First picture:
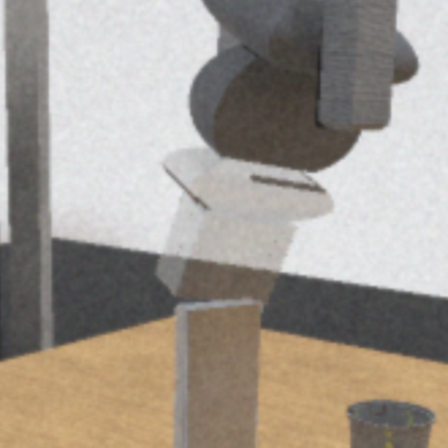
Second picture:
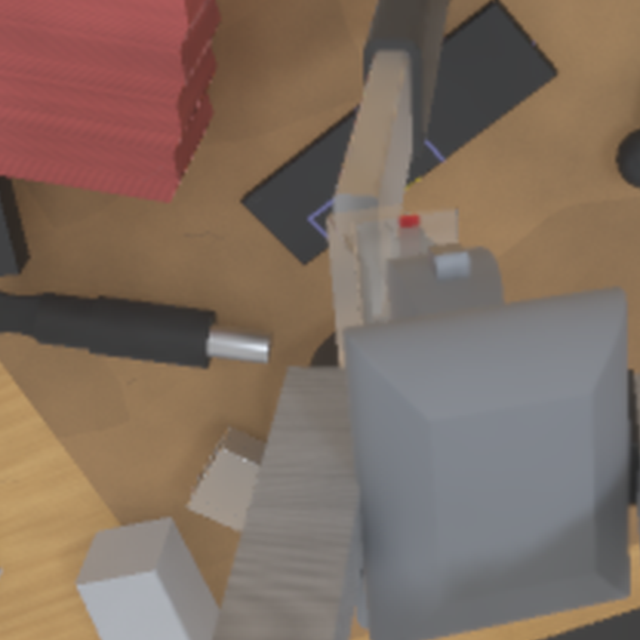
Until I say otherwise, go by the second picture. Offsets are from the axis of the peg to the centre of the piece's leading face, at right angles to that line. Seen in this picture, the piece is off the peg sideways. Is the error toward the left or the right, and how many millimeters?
Toward the right, 3.1 mm

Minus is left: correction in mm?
-3.1 mm

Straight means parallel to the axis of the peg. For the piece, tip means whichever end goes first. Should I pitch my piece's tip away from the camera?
No.

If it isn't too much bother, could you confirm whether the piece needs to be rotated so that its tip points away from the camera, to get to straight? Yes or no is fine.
No

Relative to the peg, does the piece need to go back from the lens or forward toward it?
Forward toward the lens, 3.0 mm.

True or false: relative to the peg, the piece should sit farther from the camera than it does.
False

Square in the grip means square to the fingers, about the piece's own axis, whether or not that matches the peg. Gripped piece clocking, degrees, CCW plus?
+3°

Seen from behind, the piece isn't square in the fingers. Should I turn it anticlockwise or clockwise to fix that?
clockwise

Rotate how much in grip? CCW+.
-3°

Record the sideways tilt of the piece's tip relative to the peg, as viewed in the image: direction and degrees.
Left, 16°

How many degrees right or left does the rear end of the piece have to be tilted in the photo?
16° left.
